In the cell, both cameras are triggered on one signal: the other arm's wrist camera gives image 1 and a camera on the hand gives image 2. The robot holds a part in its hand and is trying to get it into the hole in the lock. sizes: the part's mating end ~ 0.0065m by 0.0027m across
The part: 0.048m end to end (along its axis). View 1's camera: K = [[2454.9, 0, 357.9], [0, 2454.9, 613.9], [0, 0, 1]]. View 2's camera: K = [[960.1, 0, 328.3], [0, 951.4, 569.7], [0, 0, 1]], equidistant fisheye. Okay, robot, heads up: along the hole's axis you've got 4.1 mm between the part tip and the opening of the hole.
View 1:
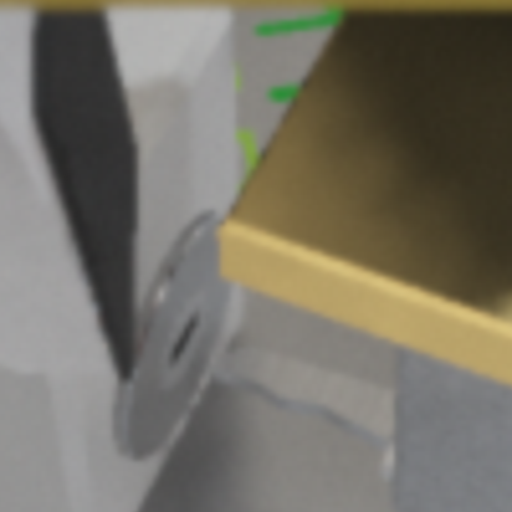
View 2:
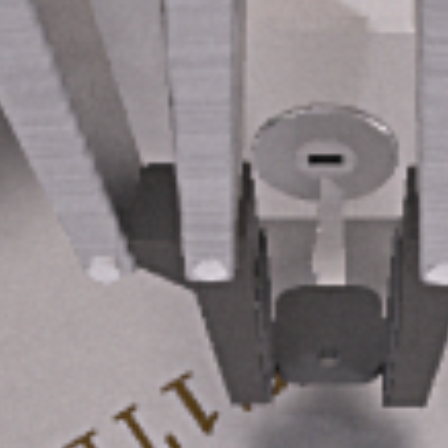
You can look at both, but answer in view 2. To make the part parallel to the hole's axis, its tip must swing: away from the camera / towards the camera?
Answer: towards
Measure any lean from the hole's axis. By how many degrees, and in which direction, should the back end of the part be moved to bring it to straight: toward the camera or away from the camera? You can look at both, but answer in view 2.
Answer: 2°, away from the camera
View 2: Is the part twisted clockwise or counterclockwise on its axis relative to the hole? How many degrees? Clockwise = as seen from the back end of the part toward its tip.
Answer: Hard to tell from this view: somewhere between 15° clockwise and 22° counterclockwise. A closer look or another angle would help.
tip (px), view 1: (216, 366)
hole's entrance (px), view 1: (183, 339)
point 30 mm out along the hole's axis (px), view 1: (421, 430)
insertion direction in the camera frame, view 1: [-0.92, -0.36, 0.16]
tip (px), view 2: (325, 184)
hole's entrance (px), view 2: (325, 159)
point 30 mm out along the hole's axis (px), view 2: (321, 276)
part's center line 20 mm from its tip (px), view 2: (327, 259)
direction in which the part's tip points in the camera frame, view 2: [-0.02, -0.95, 0.32]
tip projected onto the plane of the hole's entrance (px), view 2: (326, 169)
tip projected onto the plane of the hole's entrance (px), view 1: (185, 354)
